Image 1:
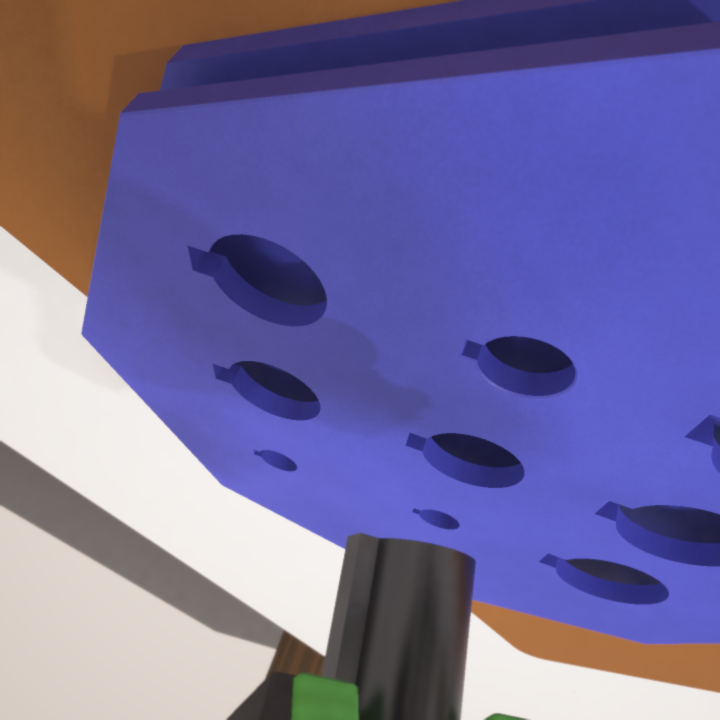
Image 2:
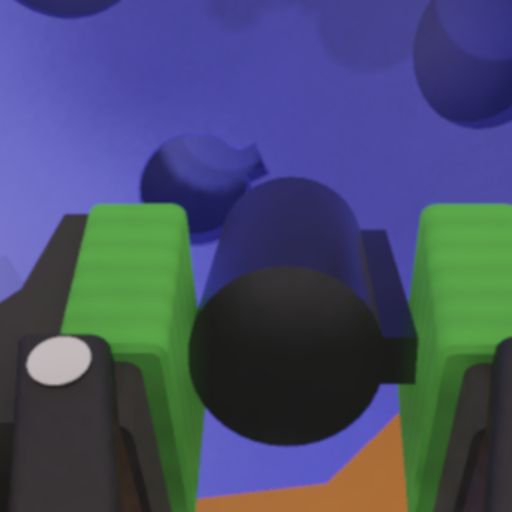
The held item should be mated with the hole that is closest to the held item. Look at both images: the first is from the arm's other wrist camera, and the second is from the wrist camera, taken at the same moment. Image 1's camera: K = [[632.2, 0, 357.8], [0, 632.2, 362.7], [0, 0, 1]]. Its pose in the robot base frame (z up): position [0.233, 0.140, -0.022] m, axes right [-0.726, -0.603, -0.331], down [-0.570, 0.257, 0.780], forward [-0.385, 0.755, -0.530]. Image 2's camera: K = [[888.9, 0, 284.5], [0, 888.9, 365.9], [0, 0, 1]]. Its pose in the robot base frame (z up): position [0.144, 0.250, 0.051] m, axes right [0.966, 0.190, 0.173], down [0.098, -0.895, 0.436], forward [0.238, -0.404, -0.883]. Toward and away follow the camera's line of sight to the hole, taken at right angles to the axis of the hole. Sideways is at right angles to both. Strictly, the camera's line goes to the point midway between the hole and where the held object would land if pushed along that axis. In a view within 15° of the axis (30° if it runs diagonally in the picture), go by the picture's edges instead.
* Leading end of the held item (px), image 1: (419, 553)
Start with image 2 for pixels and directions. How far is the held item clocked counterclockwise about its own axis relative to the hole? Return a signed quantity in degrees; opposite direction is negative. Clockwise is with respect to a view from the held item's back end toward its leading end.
-24
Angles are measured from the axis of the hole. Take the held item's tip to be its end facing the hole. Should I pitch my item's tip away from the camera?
No.
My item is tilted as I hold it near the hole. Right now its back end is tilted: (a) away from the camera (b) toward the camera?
b
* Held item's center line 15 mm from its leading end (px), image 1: (405, 654)
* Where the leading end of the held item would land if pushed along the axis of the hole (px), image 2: (246, 168)
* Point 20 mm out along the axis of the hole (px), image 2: (208, 226)
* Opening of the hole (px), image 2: (196, 191)
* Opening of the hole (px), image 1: (524, 369)
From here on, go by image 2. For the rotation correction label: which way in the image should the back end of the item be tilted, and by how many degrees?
Right, 10°
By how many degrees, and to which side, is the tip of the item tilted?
10° to the right
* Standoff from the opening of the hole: 42 mm
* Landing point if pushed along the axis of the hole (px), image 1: (478, 353)
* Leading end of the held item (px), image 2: (291, 247)
